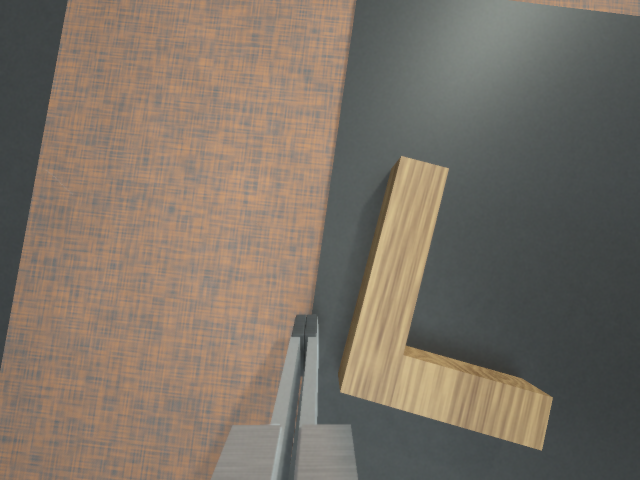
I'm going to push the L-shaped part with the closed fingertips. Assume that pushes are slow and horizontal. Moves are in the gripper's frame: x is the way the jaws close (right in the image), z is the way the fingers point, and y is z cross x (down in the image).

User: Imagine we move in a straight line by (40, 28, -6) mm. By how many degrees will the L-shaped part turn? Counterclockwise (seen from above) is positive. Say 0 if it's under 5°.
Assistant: 18

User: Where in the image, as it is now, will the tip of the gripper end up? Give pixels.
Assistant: (372, 380)

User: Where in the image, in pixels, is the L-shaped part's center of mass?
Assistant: (416, 318)

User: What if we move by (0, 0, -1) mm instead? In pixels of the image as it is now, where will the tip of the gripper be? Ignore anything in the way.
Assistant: (307, 333)
